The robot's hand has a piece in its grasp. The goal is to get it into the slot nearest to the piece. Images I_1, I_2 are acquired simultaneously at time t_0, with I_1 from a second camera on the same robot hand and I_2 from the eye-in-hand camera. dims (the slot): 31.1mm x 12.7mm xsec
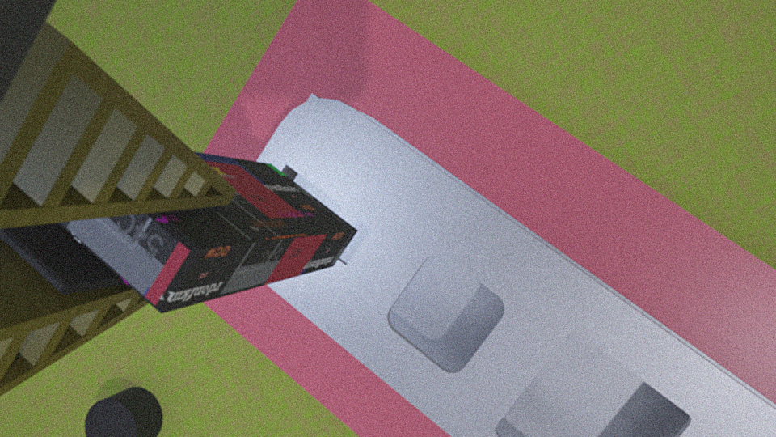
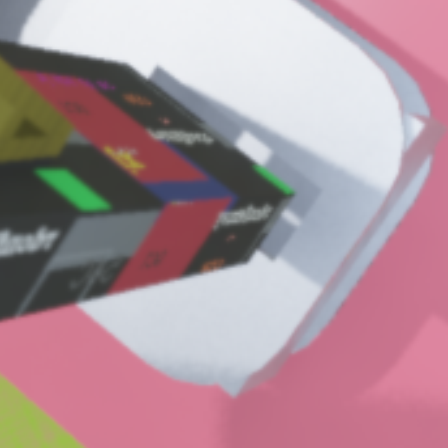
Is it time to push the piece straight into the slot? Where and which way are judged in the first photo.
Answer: Yes. It's lined up and straight, so slide it straight in.
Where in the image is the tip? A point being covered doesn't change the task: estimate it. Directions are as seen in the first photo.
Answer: [303, 214]
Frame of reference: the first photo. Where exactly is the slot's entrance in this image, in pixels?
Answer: [315, 214]
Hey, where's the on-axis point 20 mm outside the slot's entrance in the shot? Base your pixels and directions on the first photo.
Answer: [284, 215]
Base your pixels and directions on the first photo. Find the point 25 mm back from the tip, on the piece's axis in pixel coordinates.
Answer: [259, 215]
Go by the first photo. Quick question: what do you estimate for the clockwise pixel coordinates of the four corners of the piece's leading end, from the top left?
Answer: [273, 169], [354, 231], [333, 261], [254, 198]
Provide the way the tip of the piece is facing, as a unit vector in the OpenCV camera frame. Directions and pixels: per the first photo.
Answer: [0.26, -0.02, 0.96]
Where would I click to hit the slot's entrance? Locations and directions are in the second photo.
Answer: [214, 161]
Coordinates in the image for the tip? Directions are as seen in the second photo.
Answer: [190, 161]
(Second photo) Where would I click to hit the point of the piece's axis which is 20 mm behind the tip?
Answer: [121, 161]
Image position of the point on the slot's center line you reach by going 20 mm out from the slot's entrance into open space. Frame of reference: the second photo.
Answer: [152, 161]
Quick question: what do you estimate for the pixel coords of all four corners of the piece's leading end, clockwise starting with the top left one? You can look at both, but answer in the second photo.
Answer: [132, 72], [289, 194], [249, 252], [95, 130]
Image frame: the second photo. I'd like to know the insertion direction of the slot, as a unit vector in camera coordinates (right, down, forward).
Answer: [0.26, -0.02, 0.97]
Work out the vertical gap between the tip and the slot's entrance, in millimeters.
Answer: 8.5 mm
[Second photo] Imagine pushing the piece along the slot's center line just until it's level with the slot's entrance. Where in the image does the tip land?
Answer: [214, 161]
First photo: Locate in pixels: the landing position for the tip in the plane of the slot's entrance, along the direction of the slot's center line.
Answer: [315, 214]
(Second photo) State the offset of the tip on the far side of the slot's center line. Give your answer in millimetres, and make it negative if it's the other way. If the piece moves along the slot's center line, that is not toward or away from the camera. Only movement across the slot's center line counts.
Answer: 0.0
